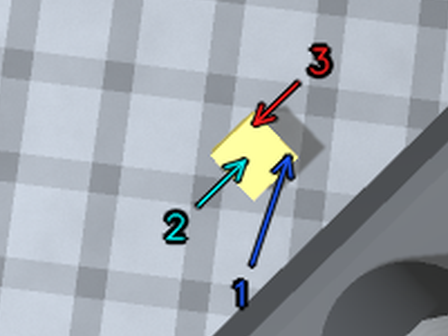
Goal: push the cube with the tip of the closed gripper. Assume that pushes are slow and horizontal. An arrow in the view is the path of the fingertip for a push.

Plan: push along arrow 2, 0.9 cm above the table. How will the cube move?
It slides along with almost no turn.
